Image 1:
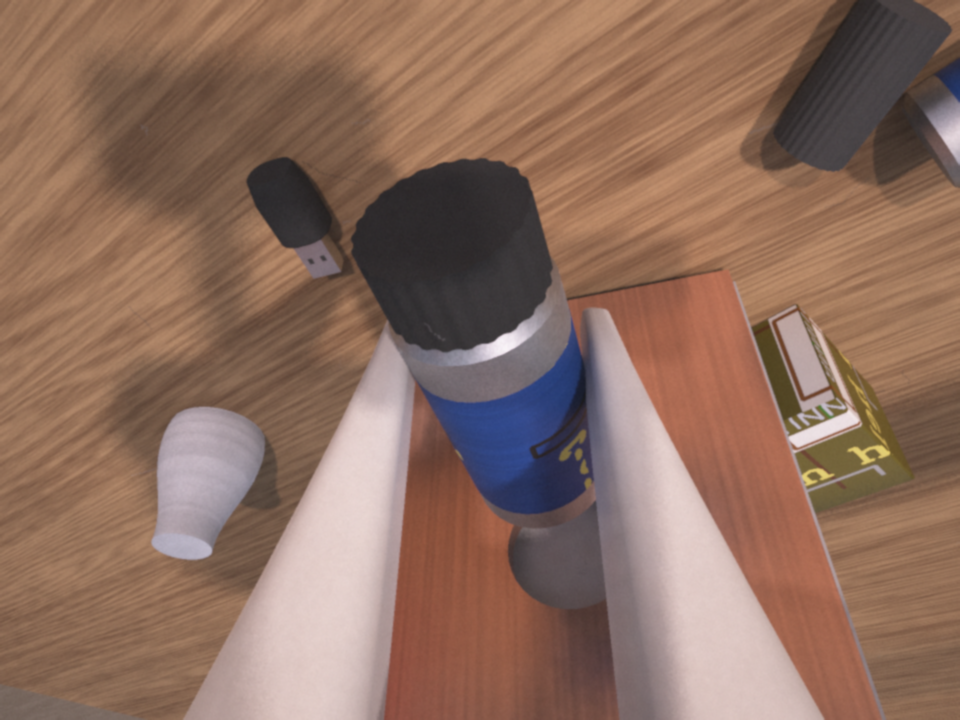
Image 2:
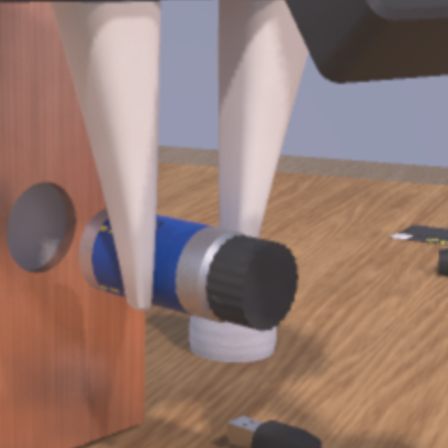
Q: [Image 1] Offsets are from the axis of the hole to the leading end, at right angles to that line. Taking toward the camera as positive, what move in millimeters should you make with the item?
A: 1.4 mm
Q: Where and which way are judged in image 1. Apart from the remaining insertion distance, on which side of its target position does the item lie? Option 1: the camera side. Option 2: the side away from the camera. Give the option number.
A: 2
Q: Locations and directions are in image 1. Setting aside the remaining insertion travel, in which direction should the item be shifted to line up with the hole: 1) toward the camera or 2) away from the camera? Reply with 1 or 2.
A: 1
